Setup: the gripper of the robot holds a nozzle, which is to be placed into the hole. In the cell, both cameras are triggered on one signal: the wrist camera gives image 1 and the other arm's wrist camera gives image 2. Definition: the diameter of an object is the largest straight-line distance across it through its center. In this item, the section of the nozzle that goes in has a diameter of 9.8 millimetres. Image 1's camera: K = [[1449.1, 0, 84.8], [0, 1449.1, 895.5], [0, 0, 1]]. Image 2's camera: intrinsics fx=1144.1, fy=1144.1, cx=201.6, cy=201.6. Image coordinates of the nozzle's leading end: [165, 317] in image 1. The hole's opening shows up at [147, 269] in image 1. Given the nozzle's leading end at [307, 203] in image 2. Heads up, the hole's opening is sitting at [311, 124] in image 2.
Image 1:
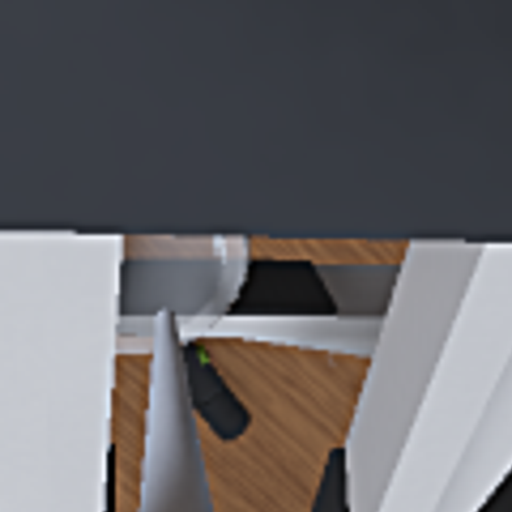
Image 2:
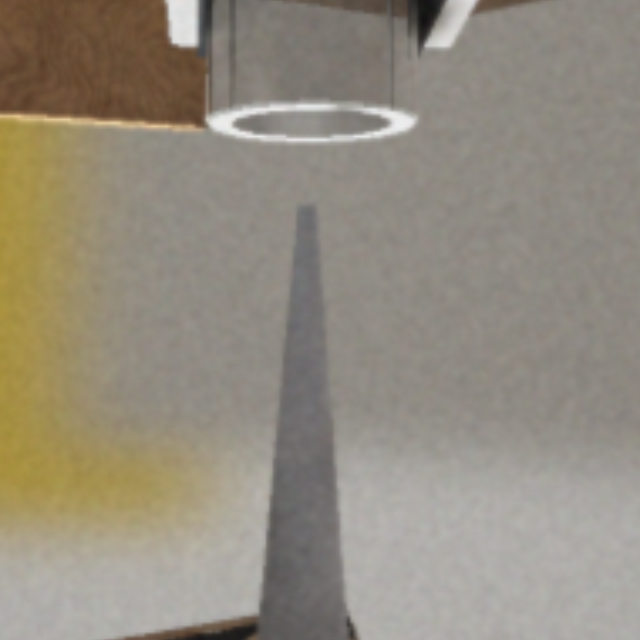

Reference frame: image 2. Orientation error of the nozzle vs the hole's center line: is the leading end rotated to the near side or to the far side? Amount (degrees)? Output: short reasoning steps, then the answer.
If it were straight, the nozzle would be seen about 84° from end-on
It's seen about 91° from end-on
Its tail end leans 91 - 84 = 7° to the far side, so its leading end points to the near side
Final answer: near side, 7°
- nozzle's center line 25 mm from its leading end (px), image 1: [174, 483]
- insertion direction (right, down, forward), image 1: [-0.12, -0.85, 0.52]
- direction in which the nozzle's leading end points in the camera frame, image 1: [0.00, -0.84, 0.54]
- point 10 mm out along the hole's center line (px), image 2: [311, 219]
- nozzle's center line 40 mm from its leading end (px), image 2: [303, 587]
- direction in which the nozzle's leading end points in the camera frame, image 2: [0.01, -1.00, -0.01]
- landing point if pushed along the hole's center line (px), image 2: [307, 123]
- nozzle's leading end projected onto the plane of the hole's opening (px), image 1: [153, 266]
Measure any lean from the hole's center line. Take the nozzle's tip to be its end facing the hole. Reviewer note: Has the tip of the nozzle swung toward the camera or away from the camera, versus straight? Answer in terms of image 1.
The tip has swung 3° away from the camera.
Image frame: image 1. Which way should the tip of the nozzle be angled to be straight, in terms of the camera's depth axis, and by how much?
Toward the camera, 3°
